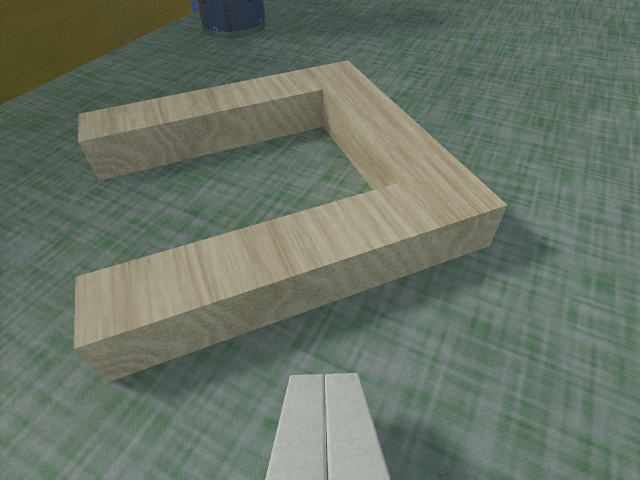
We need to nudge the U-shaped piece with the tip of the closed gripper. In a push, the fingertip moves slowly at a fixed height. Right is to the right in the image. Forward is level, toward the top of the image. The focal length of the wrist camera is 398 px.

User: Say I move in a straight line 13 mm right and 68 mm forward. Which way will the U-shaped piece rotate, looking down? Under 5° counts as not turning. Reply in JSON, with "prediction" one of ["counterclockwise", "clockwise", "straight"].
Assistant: {"prediction": "counterclockwise"}

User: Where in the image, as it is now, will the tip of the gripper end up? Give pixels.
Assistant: [358, 227]

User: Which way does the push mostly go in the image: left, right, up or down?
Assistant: up

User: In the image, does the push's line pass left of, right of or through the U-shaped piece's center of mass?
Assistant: Right of it
